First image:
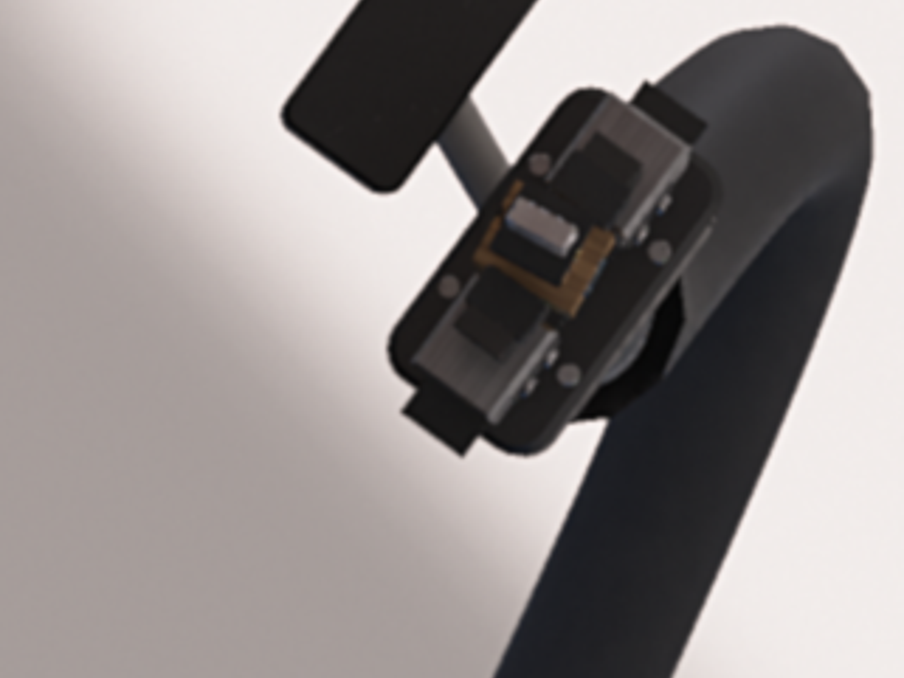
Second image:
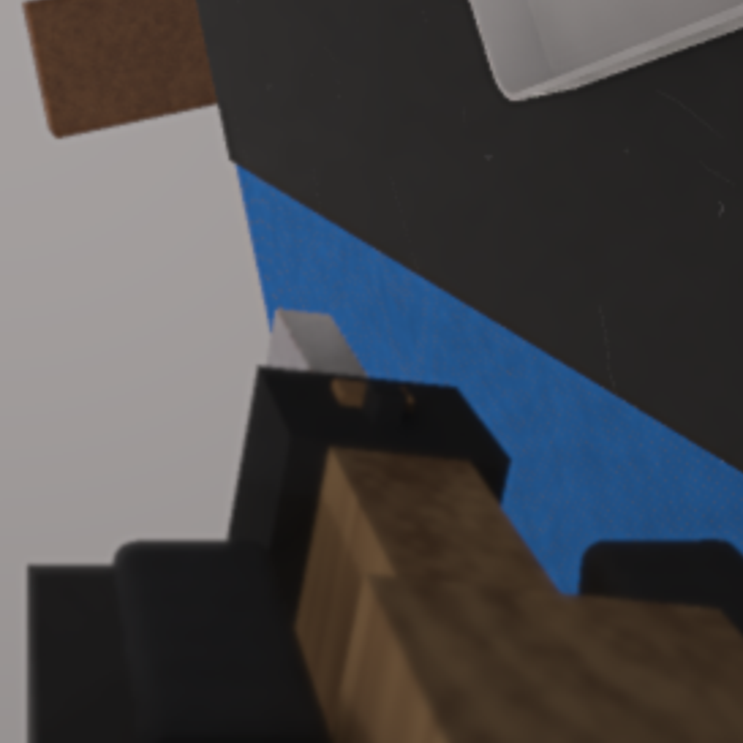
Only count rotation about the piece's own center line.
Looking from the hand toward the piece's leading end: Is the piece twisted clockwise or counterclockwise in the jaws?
clockwise
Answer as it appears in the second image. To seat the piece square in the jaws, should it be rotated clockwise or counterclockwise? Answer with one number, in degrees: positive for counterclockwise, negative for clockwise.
+7
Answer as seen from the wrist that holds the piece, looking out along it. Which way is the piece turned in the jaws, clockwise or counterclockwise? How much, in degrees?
clockwise, 7 degrees
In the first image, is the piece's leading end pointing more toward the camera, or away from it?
toward
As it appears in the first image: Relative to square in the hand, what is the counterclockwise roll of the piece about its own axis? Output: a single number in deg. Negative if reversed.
+7
